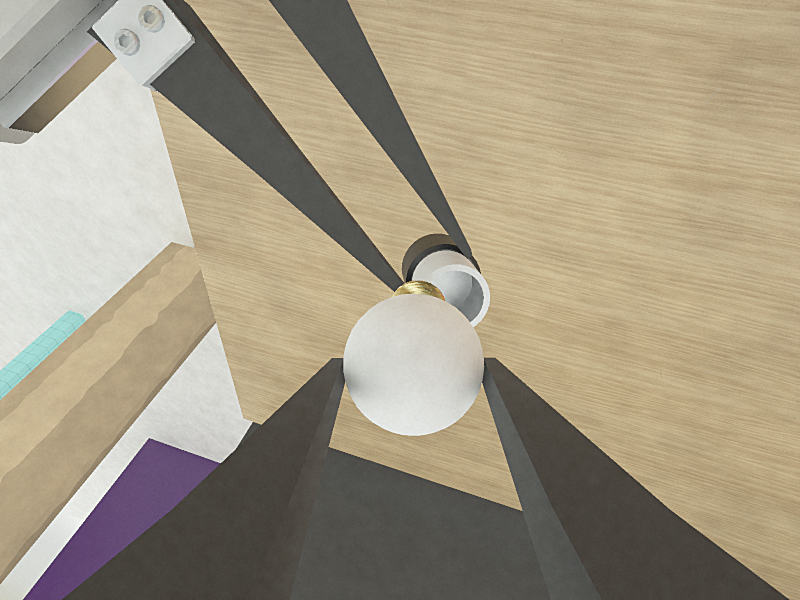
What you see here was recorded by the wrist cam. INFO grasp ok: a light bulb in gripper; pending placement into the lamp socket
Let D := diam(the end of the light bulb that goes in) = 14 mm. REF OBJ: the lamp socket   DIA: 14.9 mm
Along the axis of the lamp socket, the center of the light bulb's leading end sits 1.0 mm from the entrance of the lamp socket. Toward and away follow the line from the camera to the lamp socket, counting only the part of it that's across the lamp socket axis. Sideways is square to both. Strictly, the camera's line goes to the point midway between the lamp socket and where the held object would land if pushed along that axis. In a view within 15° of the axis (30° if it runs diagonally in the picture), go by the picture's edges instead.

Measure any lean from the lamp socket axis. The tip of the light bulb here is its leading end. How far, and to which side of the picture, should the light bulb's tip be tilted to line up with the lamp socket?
8° to the left
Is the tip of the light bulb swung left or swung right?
It's swung right.
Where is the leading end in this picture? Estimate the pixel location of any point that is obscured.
(418, 305)
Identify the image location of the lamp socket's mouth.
(454, 299)
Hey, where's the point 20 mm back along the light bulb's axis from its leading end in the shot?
(415, 340)
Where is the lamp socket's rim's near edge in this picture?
(442, 273)
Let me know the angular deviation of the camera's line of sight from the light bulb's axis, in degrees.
21
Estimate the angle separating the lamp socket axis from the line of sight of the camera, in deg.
21
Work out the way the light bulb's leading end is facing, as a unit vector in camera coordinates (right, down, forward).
[0.06, -0.35, 0.93]
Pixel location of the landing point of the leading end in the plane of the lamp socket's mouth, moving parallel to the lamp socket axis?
(417, 304)
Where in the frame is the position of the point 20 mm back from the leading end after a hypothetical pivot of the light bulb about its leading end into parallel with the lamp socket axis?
(428, 337)
